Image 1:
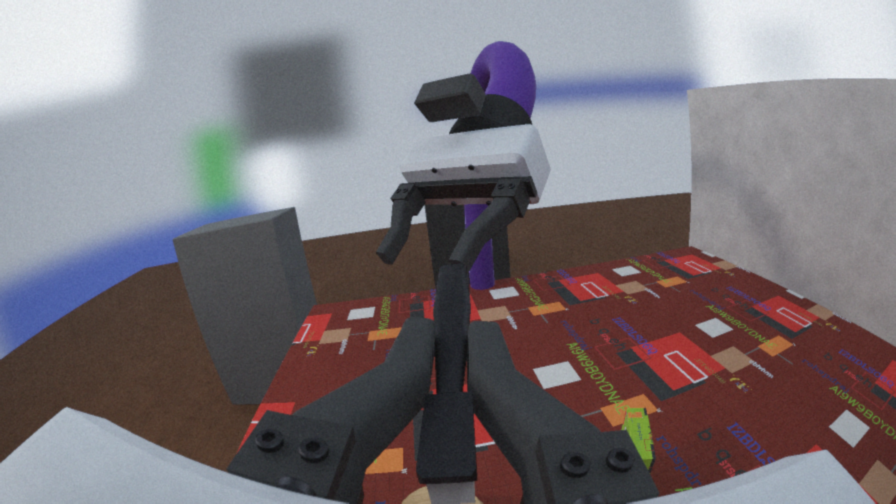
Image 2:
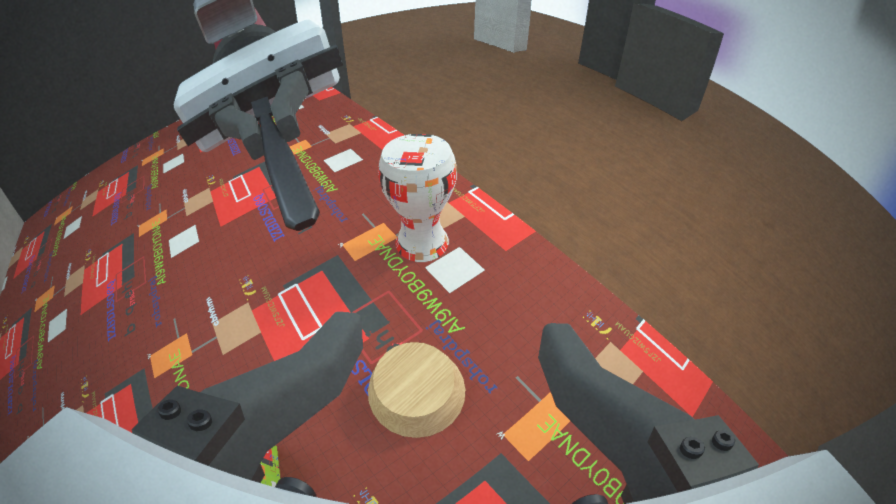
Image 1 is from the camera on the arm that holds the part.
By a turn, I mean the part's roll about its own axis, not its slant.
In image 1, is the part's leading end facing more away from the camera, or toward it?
Away
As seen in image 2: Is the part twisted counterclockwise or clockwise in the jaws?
Clockwise
